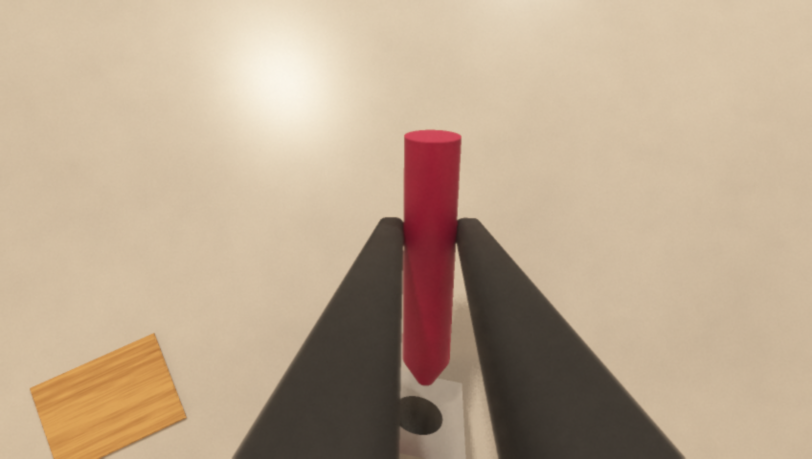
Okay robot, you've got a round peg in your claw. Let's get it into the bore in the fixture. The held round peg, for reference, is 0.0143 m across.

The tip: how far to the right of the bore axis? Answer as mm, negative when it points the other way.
-1
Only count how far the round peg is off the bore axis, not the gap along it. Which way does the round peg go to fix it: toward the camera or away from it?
Toward the camera, 2 mm.
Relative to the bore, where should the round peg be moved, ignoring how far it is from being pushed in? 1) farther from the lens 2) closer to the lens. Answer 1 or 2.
2
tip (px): [425, 380]
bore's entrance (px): [417, 414]
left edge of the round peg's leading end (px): [417, 378]
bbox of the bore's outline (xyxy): [392, 396, 442, 435]
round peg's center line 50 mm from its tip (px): [429, 233]
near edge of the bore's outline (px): [412, 433]
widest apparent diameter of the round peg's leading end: 17 px
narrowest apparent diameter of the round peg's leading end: 11 px
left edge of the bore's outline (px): [393, 406]
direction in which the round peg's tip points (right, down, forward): [-0.01, 0.92, 0.40]
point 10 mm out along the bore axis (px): [424, 390]
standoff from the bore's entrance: 12 mm
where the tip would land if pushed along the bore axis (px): [417, 409]
